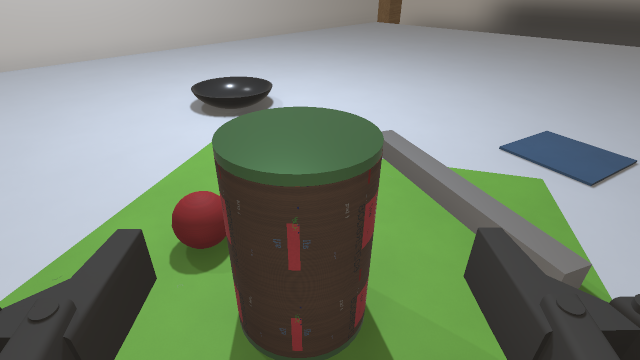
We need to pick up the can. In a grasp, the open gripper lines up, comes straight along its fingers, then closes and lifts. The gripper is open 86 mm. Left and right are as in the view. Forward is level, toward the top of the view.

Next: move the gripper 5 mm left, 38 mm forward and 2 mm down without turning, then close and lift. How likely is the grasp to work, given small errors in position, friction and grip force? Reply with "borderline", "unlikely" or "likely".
unlikely

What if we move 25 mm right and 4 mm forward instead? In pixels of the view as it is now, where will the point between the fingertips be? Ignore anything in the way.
[400, 246]

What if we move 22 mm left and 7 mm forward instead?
[235, 237]
